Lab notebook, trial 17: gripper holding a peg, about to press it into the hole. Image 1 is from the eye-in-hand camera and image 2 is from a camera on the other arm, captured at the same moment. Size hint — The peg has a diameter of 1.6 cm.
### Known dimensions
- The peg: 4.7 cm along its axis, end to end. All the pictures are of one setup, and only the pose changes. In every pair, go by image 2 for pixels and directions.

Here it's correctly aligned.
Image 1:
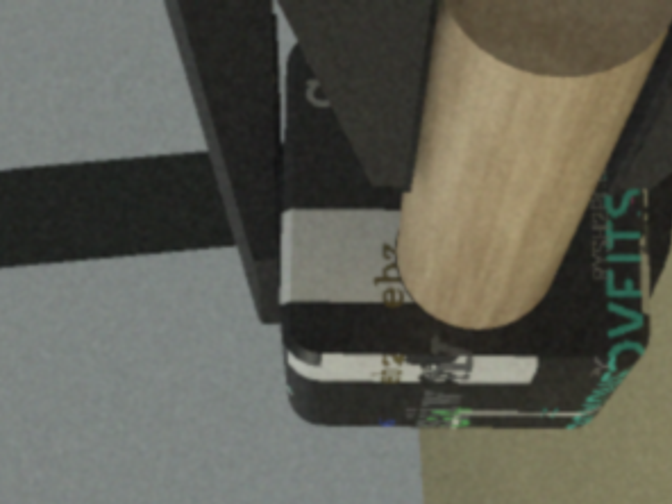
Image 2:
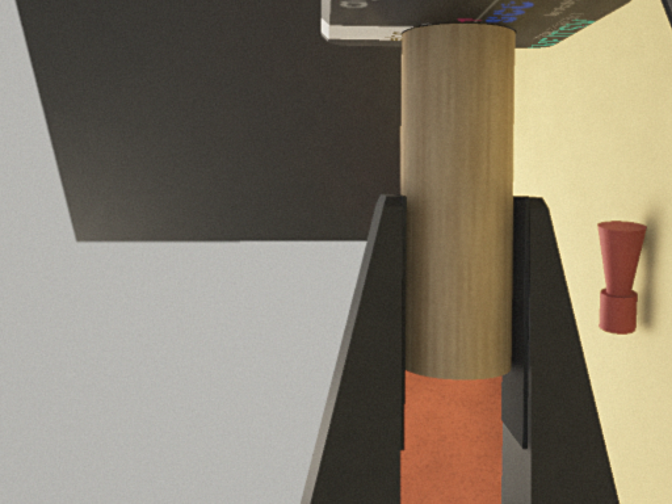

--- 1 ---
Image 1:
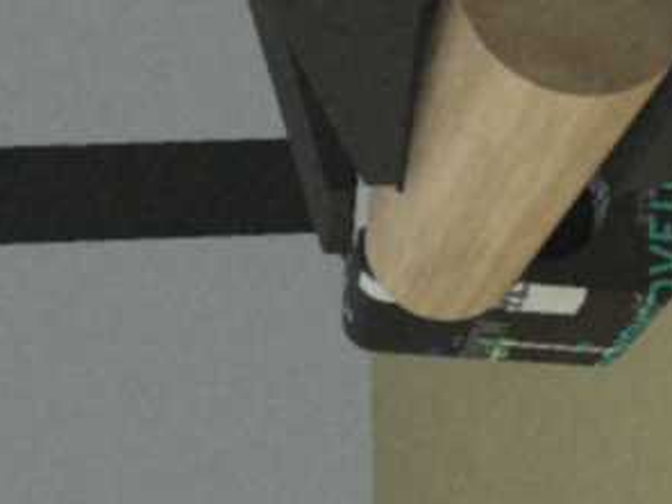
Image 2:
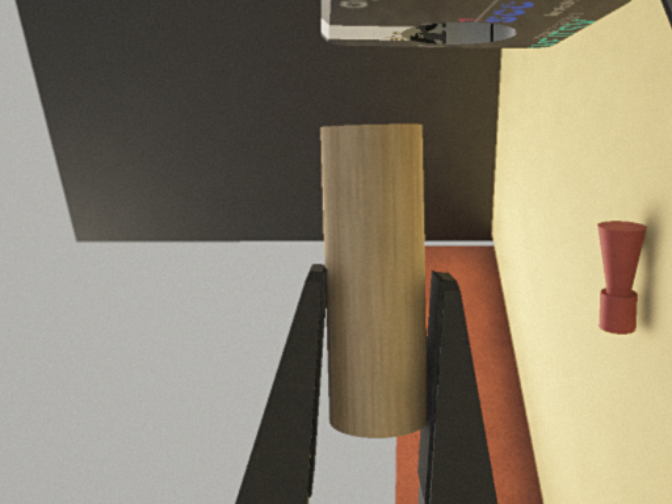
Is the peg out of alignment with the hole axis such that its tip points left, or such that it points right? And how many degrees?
1.8 degrees left
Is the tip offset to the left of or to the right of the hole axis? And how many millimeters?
12.8 mm left
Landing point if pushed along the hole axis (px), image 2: (372, 47)
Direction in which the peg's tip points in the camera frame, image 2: [-0.03, -1.00, -0.06]

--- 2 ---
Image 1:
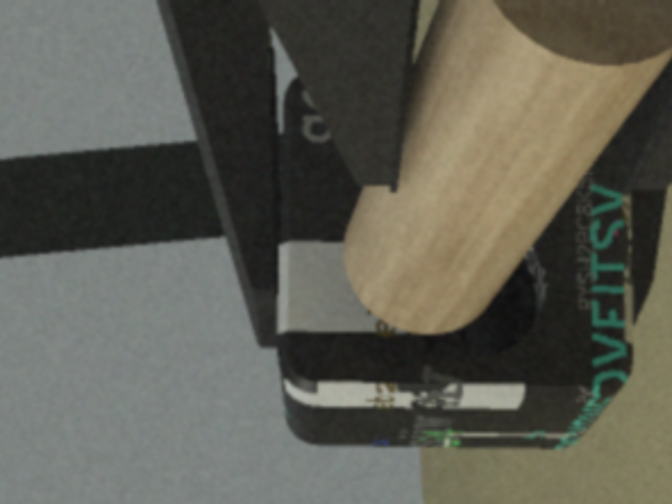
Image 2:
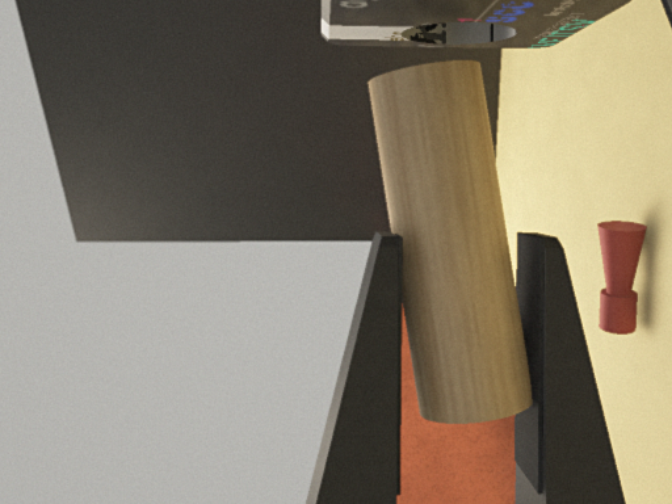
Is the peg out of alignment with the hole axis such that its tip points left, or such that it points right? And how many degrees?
9.4 degrees left
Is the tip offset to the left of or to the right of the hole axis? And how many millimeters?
4.8 mm left
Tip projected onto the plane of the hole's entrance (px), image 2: (424, 32)
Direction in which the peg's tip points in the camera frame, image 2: [-0.15, -0.99, 0.02]
